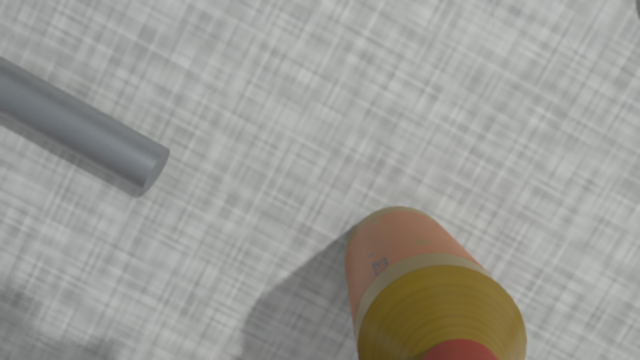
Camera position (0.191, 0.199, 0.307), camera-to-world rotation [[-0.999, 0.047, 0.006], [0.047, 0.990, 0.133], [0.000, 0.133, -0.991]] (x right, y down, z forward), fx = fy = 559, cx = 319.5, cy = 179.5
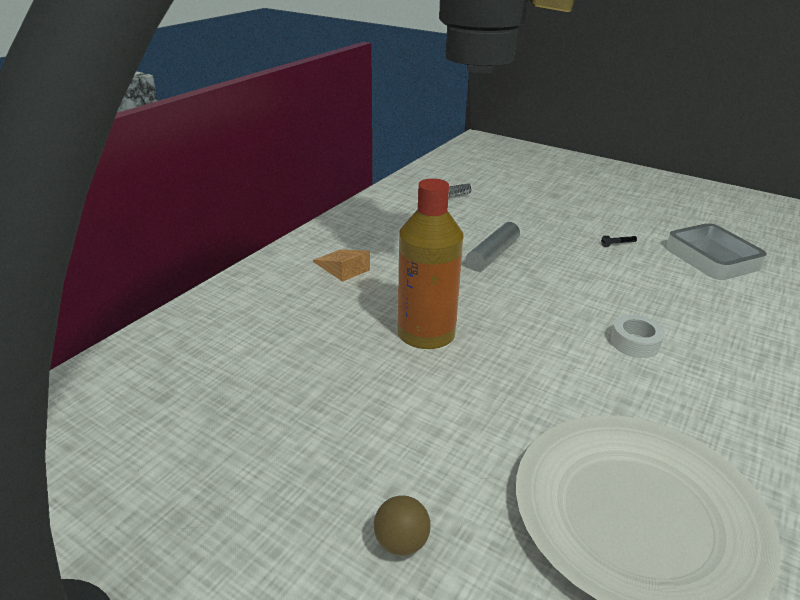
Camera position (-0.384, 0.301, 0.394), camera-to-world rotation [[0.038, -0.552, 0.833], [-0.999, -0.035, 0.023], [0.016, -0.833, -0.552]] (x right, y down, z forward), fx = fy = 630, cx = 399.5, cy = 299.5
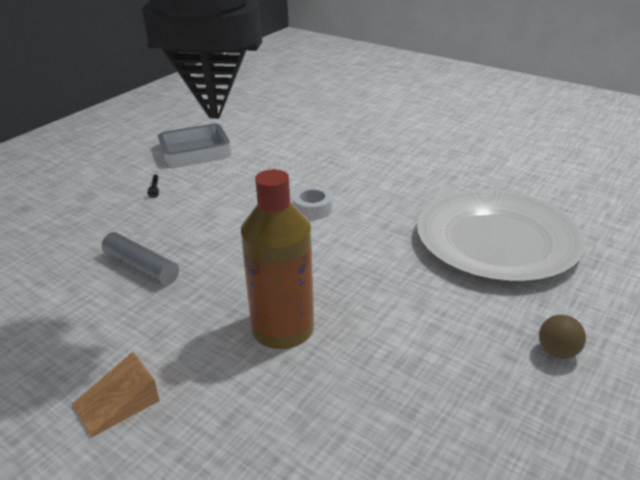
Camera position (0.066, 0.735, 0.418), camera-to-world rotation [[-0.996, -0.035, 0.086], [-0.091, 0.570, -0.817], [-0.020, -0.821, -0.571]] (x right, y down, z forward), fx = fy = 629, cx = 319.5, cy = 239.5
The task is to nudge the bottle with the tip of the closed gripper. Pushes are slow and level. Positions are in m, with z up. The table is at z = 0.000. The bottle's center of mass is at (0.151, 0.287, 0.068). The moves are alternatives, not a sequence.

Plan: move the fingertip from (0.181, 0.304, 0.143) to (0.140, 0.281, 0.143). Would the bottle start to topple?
Yes.

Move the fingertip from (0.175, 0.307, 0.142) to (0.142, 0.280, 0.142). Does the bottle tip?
Yes.
